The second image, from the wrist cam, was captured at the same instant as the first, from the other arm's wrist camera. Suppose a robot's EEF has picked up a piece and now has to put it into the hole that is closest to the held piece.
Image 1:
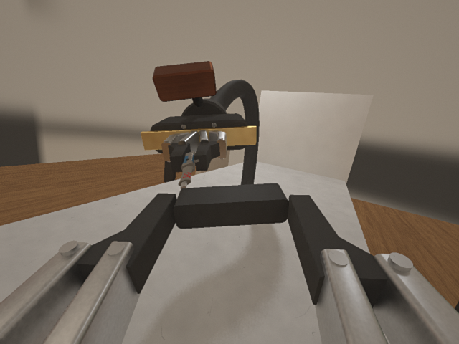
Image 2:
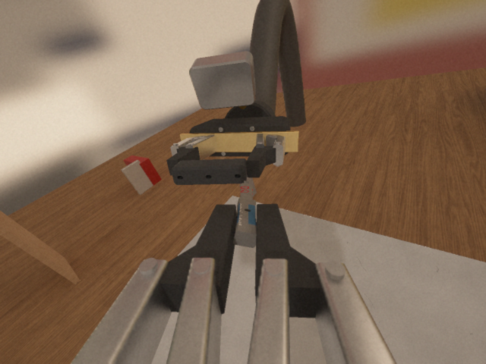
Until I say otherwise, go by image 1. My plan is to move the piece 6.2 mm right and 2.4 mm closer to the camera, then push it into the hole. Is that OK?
Not yet. Tilt the piece's back end 2.9° right, pivoting on its tip. Roll it 15.5° counterclockwise, as seen from its back end. Then make that move, and guide it straight in.
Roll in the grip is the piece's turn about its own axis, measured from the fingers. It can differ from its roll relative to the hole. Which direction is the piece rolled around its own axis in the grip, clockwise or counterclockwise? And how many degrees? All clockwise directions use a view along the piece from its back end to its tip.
Can't tell exactly from this view: somewhere between 37.0° clockwise and 4.0° counterclockwise. A closer look or another angle would help.
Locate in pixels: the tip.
(183, 187)
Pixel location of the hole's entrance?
(192, 197)
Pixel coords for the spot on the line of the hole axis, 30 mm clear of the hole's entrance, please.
(198, 172)
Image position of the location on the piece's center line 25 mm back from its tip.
(187, 169)
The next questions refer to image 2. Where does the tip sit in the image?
(246, 182)
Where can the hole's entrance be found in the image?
(237, 176)
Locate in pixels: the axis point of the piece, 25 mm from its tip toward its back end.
(246, 203)
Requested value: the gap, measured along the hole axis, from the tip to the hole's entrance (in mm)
10.2
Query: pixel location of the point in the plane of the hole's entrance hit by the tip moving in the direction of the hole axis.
(247, 175)
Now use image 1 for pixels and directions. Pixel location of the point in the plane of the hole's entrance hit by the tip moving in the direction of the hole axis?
(179, 197)
